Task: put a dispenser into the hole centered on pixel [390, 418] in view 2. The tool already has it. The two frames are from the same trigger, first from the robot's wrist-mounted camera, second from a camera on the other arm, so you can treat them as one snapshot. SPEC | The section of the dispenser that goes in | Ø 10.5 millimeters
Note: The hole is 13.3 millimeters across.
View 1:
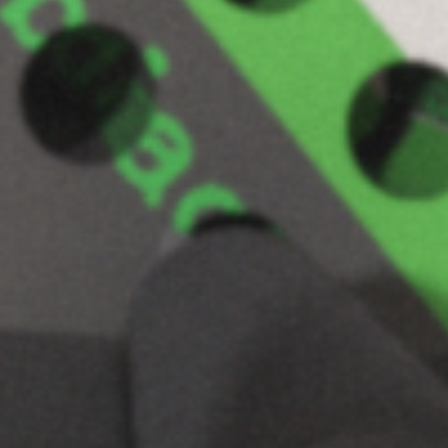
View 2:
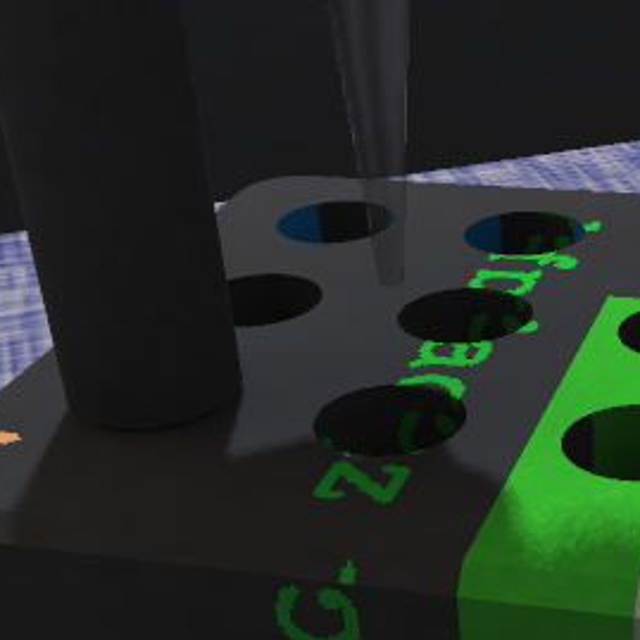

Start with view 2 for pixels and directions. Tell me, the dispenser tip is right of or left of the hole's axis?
Right
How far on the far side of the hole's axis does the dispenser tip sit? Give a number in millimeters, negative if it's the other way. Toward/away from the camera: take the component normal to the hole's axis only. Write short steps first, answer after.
View 2: tip at [392, 281], hole at [390, 418]
View 1: tip at [172, 239], hole at [236, 283]
Let g be the gap along the axis, d the offset away from view 2's camera, and s the offset to the right in view 2
s ≈ 1.4 mm
In view 2 it looks 11.9 mm out along the axis: 0.89 g + 0.46 d = 11.9
In view 1 it looks -6.0 mm out along the axis: 0.21 g - 0.86 d - 0.46 s = -6.0
Solving: g = 9.0 mm, d = 8.4 mm
=> +8.4
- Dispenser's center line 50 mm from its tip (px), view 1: [245, 367]
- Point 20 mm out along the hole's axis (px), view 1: [264, 329]
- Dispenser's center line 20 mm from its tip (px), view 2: [371, 48]
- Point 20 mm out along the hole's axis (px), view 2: [366, 193]
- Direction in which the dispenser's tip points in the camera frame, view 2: [0.02, 0.83, 0.55]
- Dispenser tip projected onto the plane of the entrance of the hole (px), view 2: [401, 374]
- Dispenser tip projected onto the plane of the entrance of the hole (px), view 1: [164, 223]
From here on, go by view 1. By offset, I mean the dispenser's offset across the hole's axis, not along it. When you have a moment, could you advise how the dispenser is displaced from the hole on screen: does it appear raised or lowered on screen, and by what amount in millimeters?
Raised, 5.3 mm
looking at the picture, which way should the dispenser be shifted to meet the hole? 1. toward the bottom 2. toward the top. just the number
1
